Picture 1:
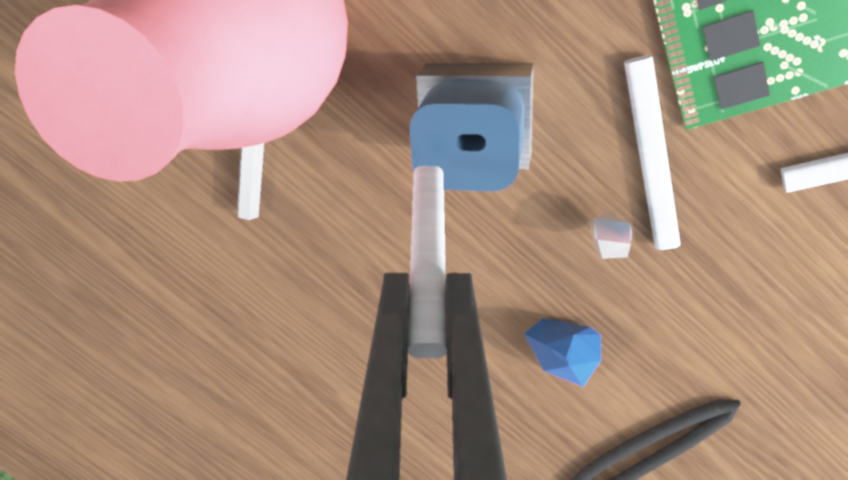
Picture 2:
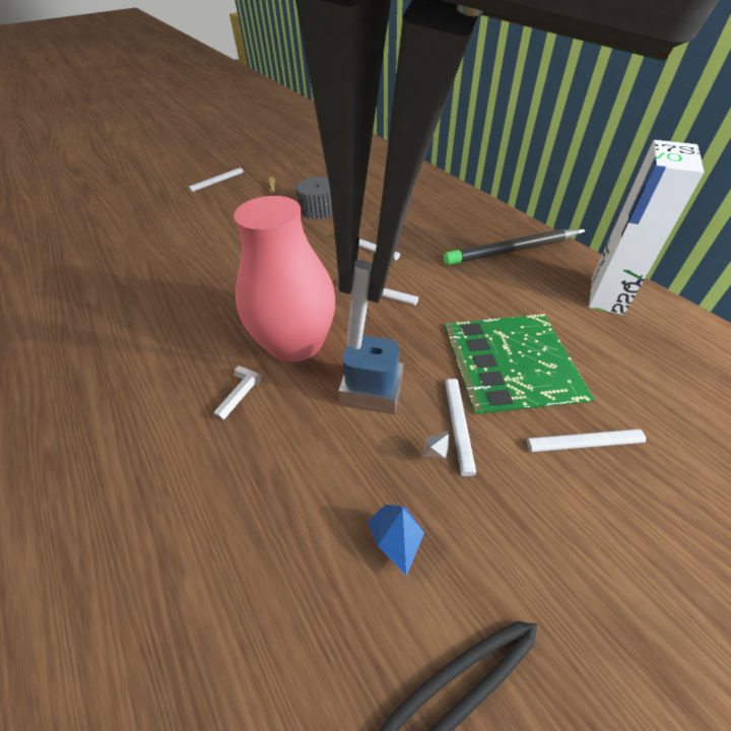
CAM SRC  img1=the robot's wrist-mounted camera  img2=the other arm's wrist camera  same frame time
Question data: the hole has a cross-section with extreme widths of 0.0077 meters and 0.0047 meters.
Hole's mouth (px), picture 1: [471, 142]
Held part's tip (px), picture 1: [428, 173]
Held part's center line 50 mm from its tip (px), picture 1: [427, 316]
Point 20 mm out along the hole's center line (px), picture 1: [460, 173]
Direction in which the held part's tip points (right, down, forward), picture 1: [0.01, -0.63, 0.77]
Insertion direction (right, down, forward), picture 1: [0.19, -0.47, 0.86]
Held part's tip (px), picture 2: [353, 344]
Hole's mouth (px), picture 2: [375, 350]
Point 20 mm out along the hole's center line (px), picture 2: [374, 322]
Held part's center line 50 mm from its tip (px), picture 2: [361, 279]
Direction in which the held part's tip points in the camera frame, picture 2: [-0.09, 0.48, 0.87]
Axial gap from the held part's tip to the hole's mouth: 8 mm
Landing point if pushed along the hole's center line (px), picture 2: [354, 355]
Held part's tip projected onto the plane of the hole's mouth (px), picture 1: [433, 161]
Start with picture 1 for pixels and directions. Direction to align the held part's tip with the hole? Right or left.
Right
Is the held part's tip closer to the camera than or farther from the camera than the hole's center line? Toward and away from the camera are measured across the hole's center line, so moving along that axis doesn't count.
Farther
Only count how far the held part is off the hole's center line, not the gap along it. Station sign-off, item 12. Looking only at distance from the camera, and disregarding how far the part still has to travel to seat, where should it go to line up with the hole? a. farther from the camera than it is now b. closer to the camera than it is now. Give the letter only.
b
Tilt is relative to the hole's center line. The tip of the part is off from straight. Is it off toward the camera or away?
toward
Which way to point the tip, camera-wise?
Away from the camera.
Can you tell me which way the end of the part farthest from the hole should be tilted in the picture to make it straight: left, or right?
Left
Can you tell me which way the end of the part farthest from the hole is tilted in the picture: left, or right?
Right
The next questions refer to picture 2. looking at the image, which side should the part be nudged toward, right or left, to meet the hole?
right
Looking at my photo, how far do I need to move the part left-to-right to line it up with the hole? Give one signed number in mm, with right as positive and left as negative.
+11 mm
